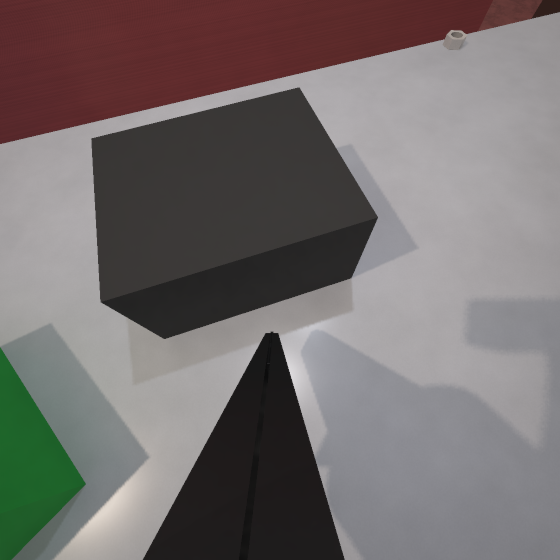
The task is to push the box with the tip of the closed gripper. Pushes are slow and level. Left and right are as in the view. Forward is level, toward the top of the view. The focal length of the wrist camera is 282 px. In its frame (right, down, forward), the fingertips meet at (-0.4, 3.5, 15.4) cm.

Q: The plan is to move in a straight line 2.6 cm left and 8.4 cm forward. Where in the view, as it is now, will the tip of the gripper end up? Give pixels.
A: (236, 219)

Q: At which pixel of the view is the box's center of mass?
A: (231, 213)

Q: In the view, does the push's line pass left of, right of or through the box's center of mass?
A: Through it

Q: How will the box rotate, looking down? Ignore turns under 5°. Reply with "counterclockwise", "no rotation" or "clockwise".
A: no rotation
